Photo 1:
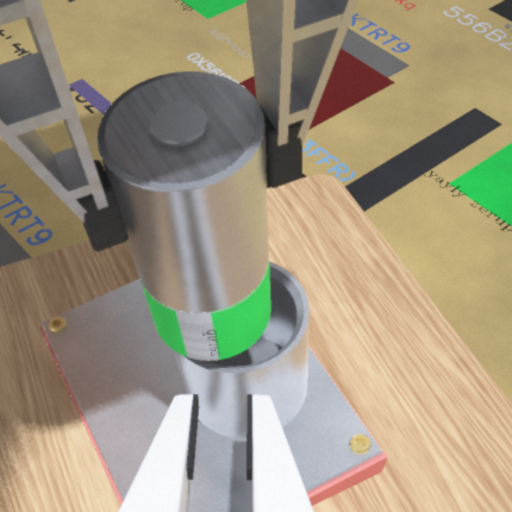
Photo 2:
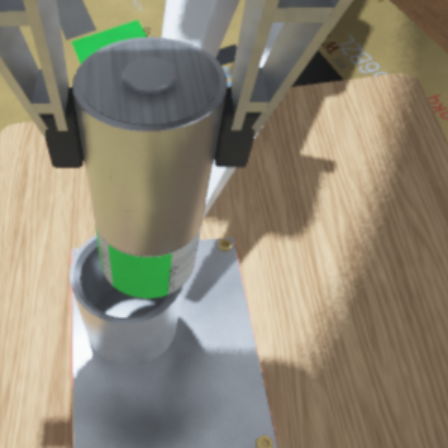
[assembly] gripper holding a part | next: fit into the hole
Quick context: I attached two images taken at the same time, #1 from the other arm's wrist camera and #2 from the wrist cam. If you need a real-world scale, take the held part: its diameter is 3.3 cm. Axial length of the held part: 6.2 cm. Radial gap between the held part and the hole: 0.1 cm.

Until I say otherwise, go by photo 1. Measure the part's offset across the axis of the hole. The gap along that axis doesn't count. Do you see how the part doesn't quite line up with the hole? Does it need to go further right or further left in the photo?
It needs to go further right.
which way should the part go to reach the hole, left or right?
right
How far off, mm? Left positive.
7 mm
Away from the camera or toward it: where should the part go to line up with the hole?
Away from it
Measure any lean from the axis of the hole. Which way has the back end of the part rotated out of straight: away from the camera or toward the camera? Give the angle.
Toward the camera, 2°
